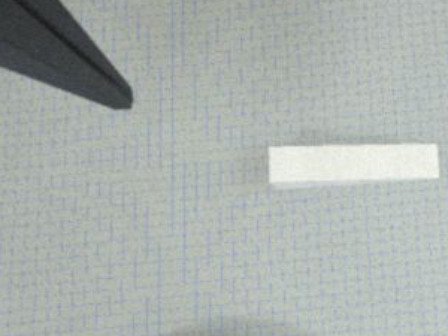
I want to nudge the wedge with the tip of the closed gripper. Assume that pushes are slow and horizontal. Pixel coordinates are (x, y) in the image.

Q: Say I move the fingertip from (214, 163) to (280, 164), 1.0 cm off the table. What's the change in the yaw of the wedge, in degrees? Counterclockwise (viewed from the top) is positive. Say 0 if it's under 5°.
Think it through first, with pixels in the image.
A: In the image, it goes mostly right.
The center of mass is at (336, 165).
The push's line passes through the center of mass.
Pushing right, through the center of mass, slides it with almost no turn.
Answer: 0
